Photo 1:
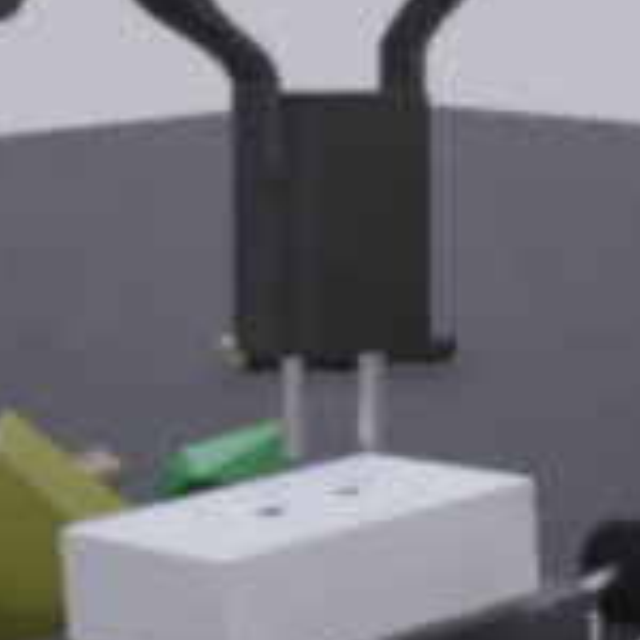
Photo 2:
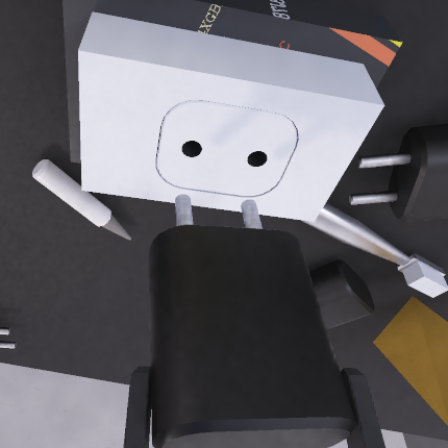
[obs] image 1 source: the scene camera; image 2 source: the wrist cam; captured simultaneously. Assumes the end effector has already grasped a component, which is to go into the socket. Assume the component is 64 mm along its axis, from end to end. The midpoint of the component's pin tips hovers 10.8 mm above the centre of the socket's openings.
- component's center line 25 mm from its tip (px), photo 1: (332, 310)
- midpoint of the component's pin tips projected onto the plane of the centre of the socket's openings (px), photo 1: (335, 508)
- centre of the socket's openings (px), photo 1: (309, 502)
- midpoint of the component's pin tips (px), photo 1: (332, 449)
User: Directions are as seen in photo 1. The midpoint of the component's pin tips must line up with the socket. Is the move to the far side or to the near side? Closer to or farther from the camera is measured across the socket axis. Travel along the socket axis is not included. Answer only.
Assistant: far side
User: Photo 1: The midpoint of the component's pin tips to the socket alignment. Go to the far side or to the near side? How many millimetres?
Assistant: 7 mm to the far side
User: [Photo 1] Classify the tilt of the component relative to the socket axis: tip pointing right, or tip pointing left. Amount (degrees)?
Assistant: 4° left
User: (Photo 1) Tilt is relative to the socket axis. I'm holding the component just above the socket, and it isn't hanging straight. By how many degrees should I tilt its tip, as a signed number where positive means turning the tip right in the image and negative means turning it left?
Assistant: 4°
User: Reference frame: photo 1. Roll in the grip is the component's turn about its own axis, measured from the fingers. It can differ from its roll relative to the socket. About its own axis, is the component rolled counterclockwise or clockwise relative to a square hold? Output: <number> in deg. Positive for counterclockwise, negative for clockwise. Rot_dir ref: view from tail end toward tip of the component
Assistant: -10
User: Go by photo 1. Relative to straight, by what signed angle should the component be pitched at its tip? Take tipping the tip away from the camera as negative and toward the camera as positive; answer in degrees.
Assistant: -3°
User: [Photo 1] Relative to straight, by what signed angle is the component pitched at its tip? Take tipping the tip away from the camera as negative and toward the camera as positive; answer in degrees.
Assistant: +3°
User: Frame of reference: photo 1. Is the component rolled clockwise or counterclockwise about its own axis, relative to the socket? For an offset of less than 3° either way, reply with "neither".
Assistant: neither
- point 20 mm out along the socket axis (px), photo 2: (228, 204)
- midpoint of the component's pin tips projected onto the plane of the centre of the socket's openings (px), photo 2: (214, 175)
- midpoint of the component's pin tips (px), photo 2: (215, 201)
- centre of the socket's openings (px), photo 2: (224, 154)
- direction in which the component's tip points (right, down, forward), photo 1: [0.00, 0.99, 0.12]
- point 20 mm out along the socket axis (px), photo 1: (302, 394)
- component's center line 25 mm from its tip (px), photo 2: (227, 274)
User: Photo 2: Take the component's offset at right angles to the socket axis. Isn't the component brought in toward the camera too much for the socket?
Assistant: No
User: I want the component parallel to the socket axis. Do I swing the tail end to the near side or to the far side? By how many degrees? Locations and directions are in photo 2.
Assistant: 1° to the near side
